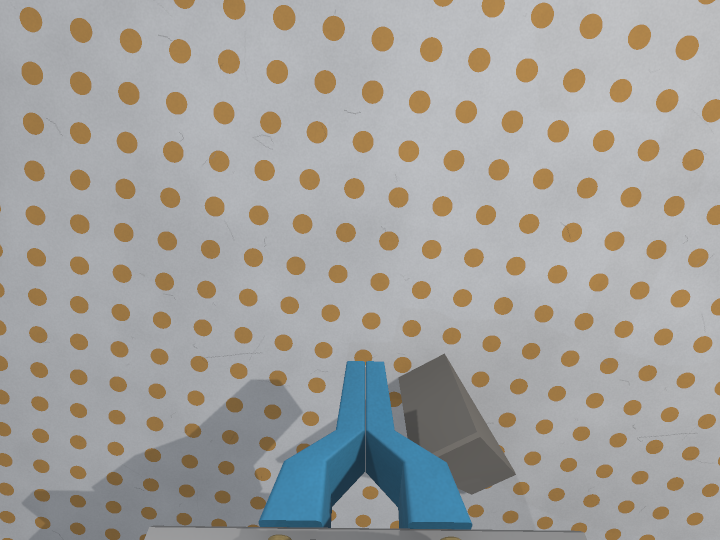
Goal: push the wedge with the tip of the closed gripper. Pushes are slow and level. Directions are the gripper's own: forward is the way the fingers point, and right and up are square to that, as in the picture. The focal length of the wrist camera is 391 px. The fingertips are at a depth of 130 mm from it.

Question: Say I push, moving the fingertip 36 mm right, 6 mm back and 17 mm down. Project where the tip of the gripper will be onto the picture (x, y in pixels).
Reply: (469, 431)

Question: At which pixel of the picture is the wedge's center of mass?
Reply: (456, 434)

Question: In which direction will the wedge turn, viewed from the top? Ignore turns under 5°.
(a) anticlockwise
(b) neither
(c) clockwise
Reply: c

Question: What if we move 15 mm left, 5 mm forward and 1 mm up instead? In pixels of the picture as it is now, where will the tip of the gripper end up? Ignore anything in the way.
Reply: (321, 371)

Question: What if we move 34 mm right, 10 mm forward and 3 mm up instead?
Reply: (463, 357)

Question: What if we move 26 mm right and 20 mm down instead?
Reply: (437, 420)

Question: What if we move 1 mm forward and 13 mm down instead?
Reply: (365, 406)
